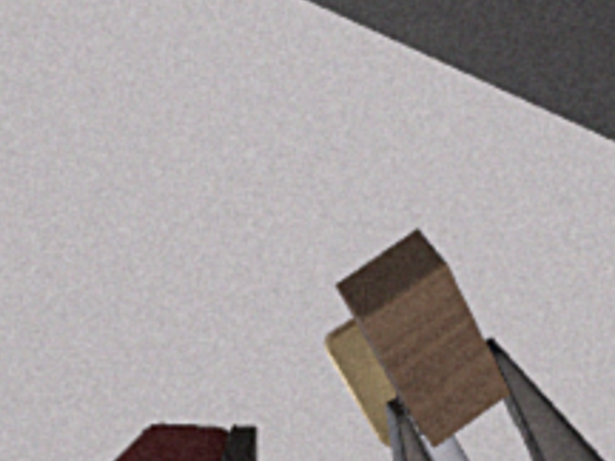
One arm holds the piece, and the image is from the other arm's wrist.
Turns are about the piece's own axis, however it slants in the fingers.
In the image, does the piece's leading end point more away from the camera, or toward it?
Toward
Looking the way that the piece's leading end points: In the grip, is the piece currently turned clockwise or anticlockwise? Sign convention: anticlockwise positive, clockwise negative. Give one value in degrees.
-1.7
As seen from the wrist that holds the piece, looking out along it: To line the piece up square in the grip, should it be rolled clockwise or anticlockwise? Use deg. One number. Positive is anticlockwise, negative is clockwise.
1.7
